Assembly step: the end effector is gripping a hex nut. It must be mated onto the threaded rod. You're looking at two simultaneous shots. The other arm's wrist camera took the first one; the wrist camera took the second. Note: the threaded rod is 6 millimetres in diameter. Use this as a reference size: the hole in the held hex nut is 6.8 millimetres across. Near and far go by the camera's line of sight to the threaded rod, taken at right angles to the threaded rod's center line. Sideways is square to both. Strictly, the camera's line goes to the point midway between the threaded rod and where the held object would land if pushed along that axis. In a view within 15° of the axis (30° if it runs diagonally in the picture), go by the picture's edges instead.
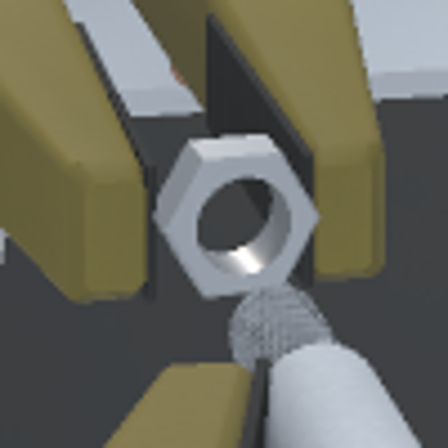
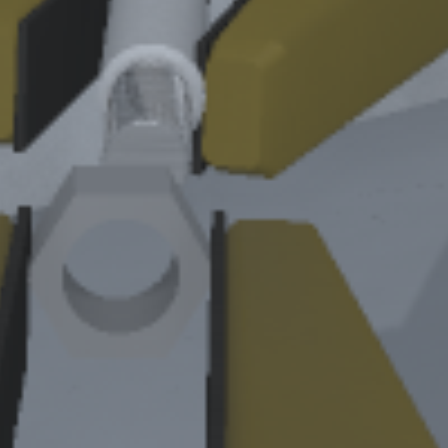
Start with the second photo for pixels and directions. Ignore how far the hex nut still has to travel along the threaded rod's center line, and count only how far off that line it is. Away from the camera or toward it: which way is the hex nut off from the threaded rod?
toward
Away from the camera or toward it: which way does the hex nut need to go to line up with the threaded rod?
away
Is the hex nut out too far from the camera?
No
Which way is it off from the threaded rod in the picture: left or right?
Left
